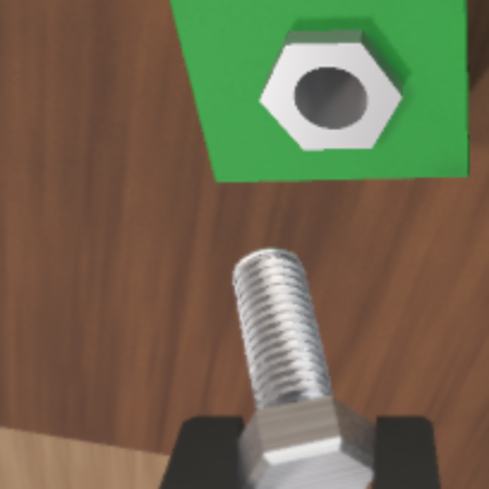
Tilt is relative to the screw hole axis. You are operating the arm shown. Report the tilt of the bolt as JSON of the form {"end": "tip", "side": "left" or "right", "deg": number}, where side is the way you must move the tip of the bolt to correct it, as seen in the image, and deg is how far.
{"end": "tip", "side": "right", "deg": 14}
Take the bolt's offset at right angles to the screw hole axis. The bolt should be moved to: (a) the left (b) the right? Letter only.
b
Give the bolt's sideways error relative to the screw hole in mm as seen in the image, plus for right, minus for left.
-4.8 mm
